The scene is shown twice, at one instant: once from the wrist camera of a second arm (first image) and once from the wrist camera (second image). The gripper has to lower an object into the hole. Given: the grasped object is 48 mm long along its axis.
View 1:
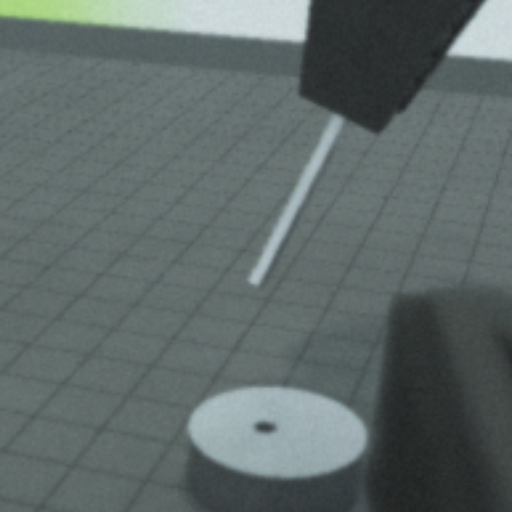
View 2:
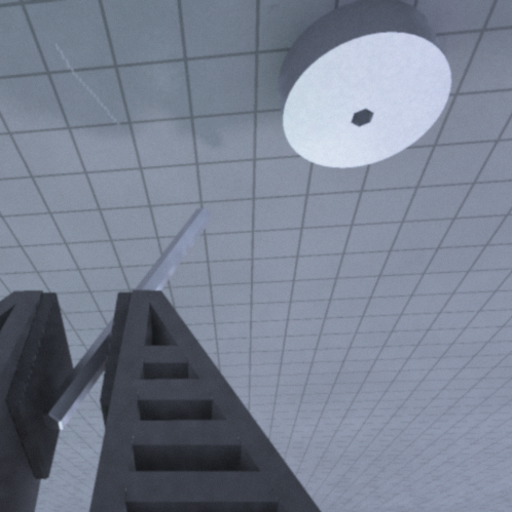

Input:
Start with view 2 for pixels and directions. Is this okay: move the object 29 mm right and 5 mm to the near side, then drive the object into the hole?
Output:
Not yet. Swing the object's back end 17 degrees right and 24 degrees to the far side, pivoting on its tip. Then make that move, and guide it straight in.
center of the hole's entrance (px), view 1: (265, 427)
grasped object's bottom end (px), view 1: (254, 285)
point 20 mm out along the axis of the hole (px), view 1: (272, 304)
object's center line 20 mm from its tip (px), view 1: (310, 177)
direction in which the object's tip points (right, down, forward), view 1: [-0.44, 0.88, 0.17]
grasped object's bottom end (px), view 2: (204, 214)
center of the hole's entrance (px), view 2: (362, 117)
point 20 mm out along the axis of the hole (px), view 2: (386, 208)
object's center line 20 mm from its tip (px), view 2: (157, 277)
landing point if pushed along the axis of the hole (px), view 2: (202, 171)
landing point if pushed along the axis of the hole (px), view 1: (251, 341)
